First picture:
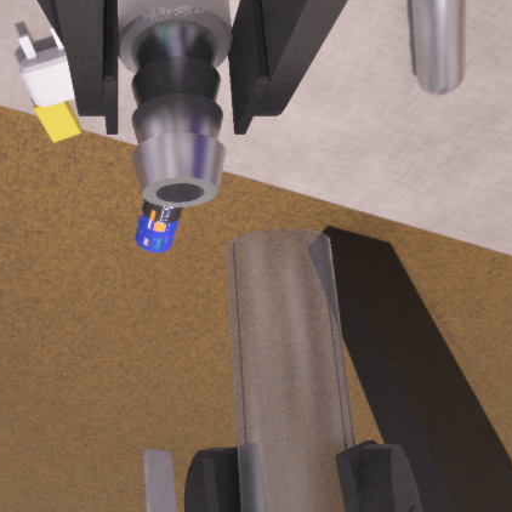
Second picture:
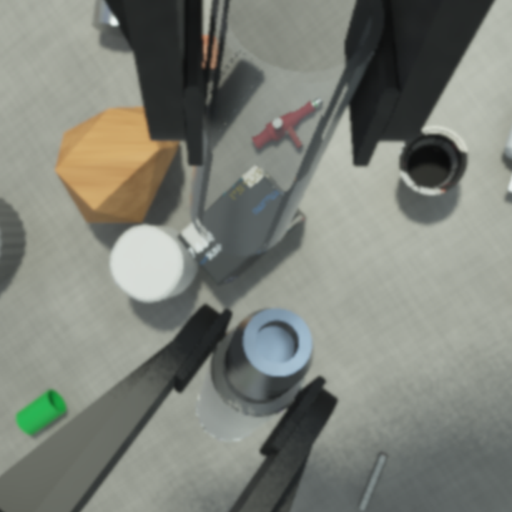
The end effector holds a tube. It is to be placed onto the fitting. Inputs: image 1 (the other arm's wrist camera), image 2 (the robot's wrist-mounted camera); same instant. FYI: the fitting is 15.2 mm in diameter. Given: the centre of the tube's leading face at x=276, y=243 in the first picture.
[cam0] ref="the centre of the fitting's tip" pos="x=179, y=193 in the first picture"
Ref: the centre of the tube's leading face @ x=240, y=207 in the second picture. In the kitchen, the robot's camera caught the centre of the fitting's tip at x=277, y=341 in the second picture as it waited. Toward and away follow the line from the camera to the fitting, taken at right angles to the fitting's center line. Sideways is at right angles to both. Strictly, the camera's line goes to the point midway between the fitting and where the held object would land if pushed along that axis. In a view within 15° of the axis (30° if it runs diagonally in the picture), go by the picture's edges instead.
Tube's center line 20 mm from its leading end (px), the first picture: x=286, y=356
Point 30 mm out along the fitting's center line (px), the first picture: x=187, y=394
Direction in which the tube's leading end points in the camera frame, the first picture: [0.01, -0.95, 0.32]
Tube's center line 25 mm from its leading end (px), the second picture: x=260, y=137
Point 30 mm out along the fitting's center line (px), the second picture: x=311, y=295
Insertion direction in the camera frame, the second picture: [-0.08, 0.28, 0.96]
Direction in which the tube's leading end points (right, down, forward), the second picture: [-0.10, 0.29, 0.95]
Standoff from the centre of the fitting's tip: 3.5 mm
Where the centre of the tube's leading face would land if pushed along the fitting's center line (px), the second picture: x=238, y=215
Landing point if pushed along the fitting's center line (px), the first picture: x=274, y=225

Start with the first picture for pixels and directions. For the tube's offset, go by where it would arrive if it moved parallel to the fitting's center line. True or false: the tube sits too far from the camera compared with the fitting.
True

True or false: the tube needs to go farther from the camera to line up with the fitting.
False

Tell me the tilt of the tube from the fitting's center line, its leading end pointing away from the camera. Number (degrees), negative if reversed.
-1.3

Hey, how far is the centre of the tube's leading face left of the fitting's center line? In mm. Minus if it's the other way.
-15.3

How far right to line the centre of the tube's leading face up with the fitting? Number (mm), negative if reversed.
-15.3

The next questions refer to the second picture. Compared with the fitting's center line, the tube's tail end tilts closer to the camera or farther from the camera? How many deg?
1.3° farther

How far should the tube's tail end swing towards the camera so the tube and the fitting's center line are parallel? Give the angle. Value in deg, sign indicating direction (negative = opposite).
+1.3

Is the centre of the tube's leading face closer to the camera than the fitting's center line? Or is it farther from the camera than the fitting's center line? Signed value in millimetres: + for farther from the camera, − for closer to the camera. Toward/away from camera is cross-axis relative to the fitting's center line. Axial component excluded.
+19.0

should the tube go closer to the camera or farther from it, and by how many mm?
closer to the camera, 19.0 mm
